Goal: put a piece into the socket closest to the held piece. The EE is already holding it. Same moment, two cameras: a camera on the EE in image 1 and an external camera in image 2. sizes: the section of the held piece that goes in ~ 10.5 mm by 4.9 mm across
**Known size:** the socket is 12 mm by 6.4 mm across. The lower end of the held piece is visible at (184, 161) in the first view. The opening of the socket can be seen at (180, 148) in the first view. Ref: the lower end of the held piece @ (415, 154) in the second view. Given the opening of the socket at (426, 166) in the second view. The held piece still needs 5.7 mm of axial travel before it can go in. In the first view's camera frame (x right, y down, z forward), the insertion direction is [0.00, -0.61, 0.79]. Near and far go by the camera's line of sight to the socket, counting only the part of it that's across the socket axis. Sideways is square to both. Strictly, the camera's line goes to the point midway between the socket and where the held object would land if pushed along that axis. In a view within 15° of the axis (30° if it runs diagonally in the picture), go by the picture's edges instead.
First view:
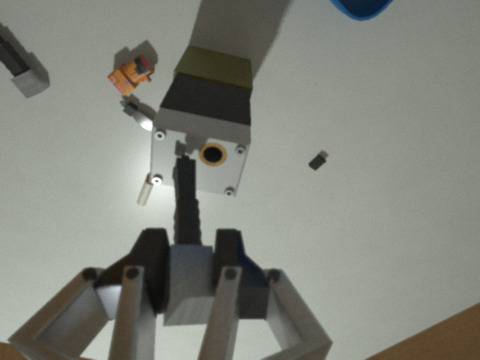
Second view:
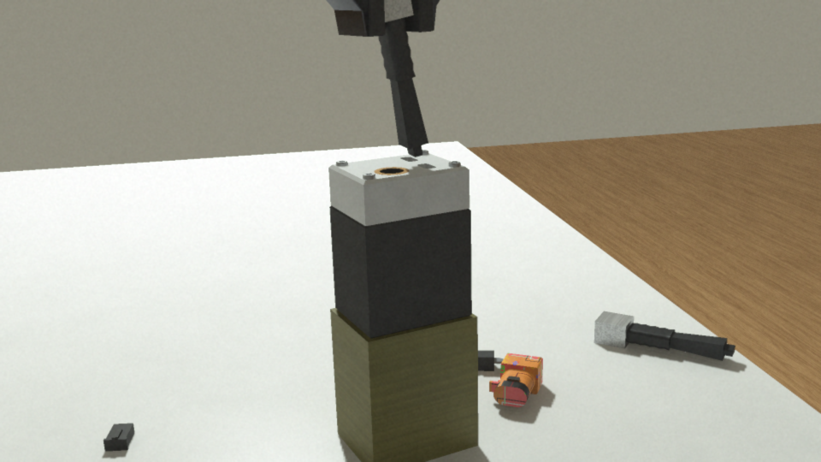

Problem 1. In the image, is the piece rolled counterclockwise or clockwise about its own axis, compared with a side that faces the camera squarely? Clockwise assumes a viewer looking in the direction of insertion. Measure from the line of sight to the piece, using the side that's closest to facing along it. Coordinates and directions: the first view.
clockwise
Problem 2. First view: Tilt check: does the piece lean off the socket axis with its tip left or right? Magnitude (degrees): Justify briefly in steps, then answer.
Tip at (184, 161)
50 mm back along its center line: (186, 224)
If it were straight, that would be at (167, 223)
The difference has a component of 19.1 px right
At about 2.18 px/mm, that's 19.1 / 2.18 = 8.8 mm
Its rear end leans asin(8.8 / 50) = 10° that way, so its tip points left
Final answer: left, 10 degrees
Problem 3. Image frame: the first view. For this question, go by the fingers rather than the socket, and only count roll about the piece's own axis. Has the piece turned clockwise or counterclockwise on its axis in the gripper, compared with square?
clockwise
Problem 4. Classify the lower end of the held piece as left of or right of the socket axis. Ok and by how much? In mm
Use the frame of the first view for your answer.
right, 4.3 mm
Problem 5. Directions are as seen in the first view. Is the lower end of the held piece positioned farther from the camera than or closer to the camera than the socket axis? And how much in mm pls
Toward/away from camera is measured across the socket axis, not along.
farther, 4.2 mm
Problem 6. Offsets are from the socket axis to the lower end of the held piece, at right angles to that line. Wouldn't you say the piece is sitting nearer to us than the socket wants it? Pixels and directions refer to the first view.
No
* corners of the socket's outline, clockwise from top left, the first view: (175, 139), (186, 141), (184, 157), (174, 155)
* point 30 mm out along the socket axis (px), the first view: (170, 179)
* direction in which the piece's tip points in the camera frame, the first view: [-0.17, -0.63, 0.76]
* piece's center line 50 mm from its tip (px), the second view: (397, 57)
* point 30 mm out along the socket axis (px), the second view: (425, 107)
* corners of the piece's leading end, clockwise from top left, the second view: (407, 153), (415, 151), (423, 154), (415, 157)
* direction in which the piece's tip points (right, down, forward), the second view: [0.18, 0.91, 0.37]
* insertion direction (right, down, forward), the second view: [0.03, 0.95, 0.30]
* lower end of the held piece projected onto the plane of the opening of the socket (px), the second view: (415, 165)
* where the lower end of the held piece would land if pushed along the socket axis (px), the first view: (185, 156)
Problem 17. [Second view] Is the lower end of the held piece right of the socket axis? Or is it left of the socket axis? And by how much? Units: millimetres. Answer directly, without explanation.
left, 5.5 mm
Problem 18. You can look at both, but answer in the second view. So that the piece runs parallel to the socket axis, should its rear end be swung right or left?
right
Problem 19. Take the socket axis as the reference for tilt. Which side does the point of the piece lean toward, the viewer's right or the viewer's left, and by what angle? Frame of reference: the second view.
The viewer's right, 9°
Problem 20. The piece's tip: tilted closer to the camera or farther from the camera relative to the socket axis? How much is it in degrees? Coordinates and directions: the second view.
farther, 5 degrees
